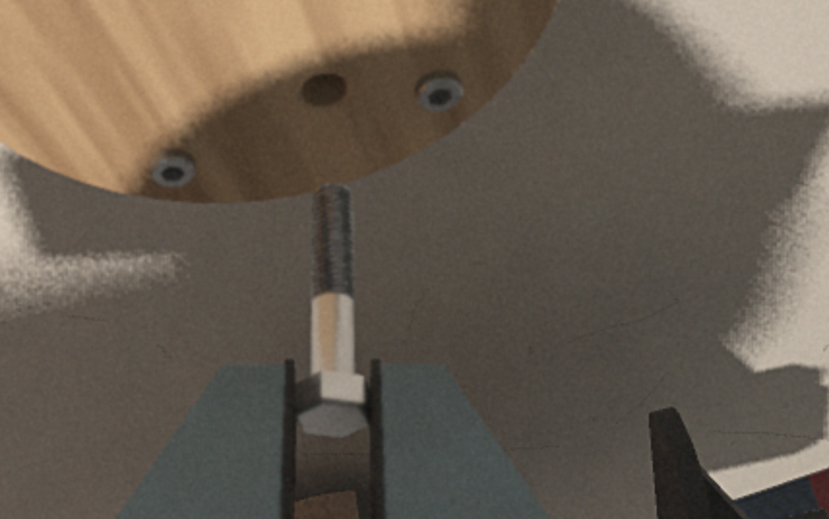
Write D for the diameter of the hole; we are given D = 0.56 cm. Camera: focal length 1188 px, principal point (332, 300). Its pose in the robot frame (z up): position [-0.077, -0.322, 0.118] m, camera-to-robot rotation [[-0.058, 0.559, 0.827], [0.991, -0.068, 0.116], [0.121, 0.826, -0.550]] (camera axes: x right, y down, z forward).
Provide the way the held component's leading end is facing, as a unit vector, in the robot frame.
[0.00, 0.12, -0.99]
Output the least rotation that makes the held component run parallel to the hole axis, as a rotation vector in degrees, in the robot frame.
[-7, 0, 0]
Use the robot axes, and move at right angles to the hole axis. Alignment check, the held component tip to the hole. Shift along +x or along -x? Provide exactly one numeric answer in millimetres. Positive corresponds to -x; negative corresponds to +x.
+9.3
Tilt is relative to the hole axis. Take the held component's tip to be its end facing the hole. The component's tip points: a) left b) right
b
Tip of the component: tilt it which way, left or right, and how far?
7° to the left
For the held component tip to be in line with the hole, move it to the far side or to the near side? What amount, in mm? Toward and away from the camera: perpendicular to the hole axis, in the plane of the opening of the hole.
Near side, 9.2 mm
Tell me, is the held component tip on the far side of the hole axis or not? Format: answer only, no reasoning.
Yes
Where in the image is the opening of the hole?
(324, 93)
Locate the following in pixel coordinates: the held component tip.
(332, 194)
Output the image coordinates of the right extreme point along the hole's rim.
(348, 89)
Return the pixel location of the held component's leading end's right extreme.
(352, 193)
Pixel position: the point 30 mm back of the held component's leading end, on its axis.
(332, 414)
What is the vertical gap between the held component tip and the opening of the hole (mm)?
7.9 mm
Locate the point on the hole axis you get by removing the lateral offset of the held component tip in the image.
(332, 143)
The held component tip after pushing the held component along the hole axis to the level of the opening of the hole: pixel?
(325, 145)
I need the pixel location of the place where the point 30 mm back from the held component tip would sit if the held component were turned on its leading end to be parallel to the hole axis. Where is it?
(366, 412)
